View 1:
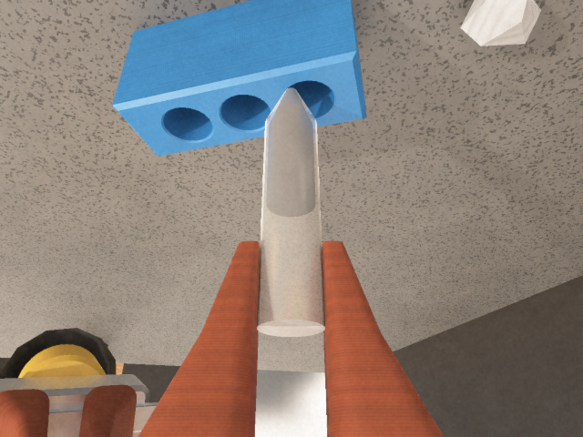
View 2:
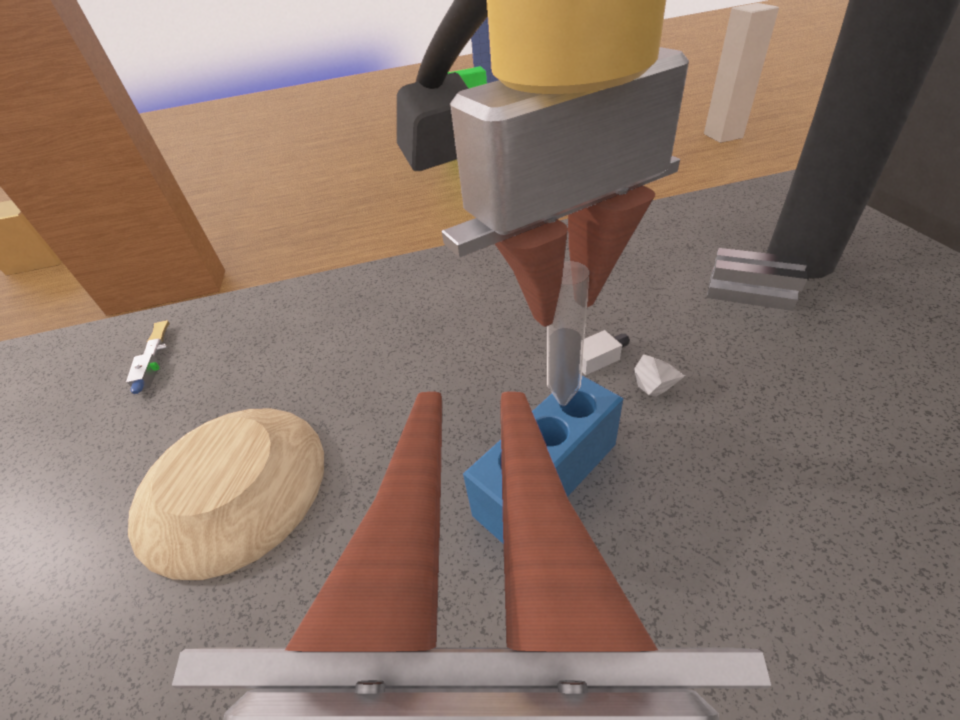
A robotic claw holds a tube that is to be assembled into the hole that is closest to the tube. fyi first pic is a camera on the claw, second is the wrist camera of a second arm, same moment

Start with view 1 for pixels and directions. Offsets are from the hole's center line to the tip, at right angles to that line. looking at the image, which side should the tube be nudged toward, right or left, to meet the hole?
right

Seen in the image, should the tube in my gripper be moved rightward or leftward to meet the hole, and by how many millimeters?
Rightward, 6.6 mm

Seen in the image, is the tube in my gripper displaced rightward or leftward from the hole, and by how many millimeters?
Leftward, 6.6 mm

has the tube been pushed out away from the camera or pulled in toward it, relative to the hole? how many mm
pulled in toward the camera, 5.4 mm

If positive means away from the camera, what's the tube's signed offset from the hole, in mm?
-5.4 mm

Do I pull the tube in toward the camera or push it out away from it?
Push it out away from the camera, 5.4 mm.
